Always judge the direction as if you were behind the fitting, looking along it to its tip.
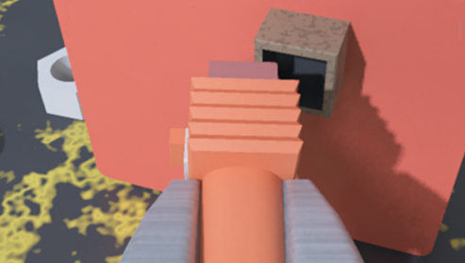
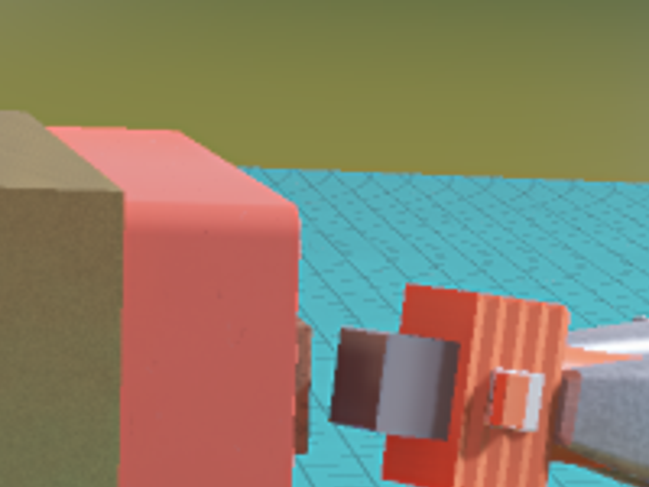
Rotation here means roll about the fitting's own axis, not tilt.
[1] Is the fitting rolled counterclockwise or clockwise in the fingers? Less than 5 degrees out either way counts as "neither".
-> neither
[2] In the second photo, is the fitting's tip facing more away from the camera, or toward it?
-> Toward
